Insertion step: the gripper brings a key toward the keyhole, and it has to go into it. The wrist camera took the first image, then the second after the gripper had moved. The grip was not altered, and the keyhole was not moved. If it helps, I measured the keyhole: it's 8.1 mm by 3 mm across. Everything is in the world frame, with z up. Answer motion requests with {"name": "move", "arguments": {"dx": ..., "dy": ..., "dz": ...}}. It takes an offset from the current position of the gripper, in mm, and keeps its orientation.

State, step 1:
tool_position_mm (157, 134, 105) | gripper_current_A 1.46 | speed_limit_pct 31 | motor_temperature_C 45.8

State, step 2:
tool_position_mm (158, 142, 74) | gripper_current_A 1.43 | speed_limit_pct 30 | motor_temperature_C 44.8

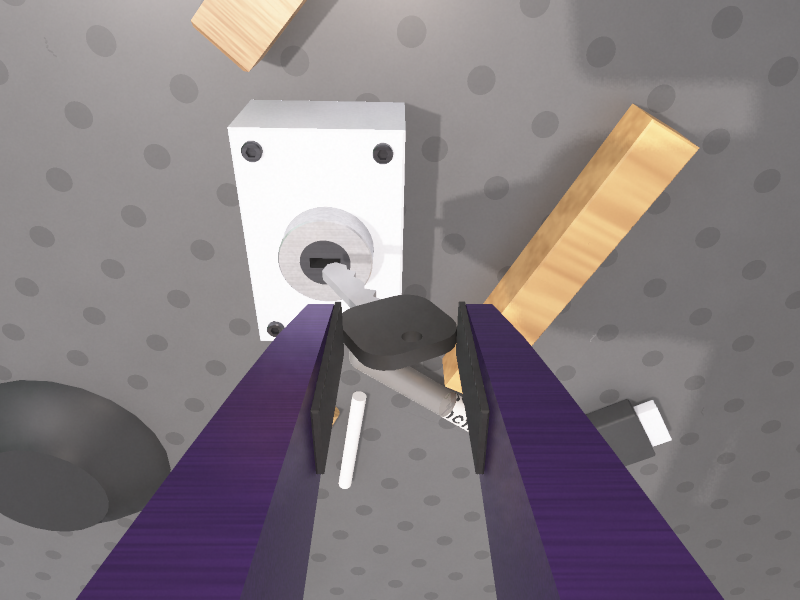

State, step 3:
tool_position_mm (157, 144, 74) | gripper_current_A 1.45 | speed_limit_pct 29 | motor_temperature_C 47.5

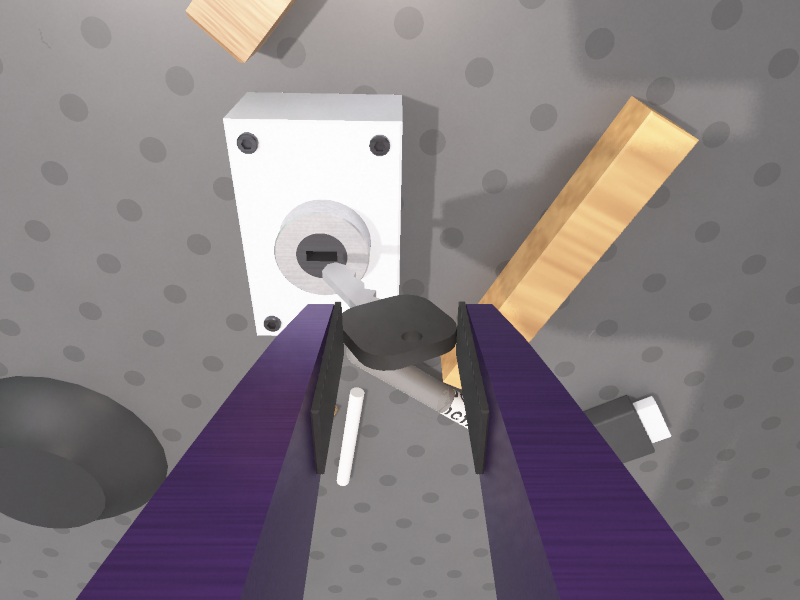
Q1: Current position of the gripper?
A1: (157, 144, 74)
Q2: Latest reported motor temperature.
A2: 47.5 C
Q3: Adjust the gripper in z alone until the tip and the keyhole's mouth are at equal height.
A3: {"name": "move", "arguments": {"dx": 0, "dy": 0, "dz": -7}}
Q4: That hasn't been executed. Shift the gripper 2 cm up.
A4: {"name": "move", "arguments": {"dx": 0, "dy": 0, "dz": 20}}
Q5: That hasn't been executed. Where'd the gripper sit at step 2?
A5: (158, 142, 74)
